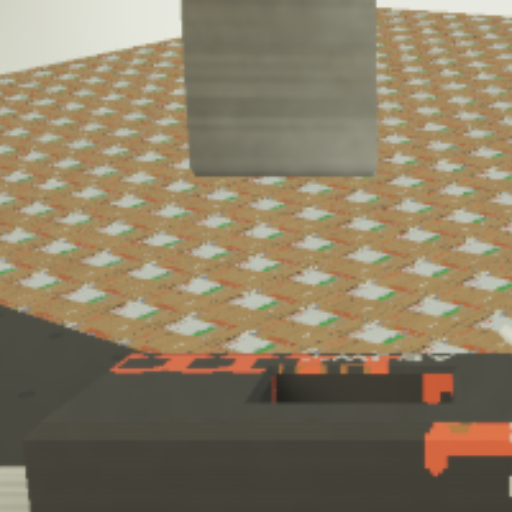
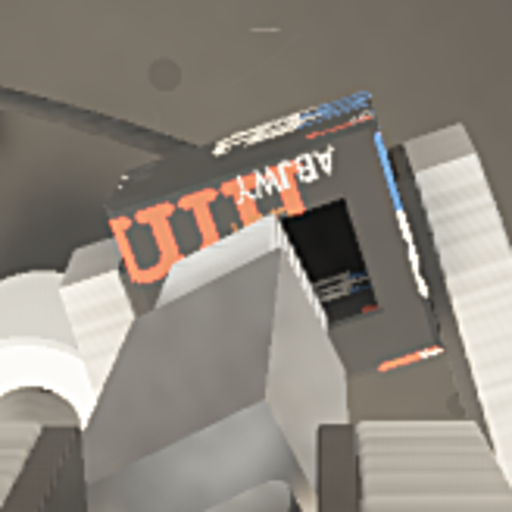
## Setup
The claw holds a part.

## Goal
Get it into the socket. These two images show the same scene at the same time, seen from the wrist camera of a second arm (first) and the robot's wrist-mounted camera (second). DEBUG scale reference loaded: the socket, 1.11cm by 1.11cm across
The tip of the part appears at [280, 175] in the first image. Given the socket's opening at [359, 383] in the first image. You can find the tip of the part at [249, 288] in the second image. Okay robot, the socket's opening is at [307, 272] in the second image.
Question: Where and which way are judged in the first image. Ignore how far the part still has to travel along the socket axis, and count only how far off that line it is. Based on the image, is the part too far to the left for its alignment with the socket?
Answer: Yes

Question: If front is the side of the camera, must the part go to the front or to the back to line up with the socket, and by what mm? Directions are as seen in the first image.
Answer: To the front, 3.0 mm.

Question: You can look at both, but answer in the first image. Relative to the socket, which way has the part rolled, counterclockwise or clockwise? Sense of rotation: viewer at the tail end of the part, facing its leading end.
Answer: Counterclockwise

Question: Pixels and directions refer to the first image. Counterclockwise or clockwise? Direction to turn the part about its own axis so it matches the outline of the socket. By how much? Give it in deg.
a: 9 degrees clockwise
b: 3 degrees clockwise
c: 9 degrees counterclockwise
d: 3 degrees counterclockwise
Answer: a
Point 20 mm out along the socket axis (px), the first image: [352, 6]
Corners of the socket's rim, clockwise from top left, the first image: [274, 367], [451, 367], [457, 401], [252, 401]
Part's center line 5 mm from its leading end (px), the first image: [277, 80]
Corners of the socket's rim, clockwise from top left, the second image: [233, 234], [344, 198], [379, 309], [271, 343]
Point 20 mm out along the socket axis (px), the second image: [306, 326]
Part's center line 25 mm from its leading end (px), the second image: [235, 366]
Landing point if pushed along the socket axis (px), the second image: [254, 259]
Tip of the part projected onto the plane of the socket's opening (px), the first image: [288, 375]

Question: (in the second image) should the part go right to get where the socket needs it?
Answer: yes

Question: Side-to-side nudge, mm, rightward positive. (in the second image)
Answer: 5.0 mm

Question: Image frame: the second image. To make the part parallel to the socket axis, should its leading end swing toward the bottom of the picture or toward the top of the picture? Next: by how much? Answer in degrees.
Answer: 1 degree up

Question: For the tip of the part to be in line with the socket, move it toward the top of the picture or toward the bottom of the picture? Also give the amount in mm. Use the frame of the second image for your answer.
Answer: 1.2 mm down

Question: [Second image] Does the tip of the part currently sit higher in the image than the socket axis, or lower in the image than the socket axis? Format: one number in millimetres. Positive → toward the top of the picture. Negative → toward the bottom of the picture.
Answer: +1.2
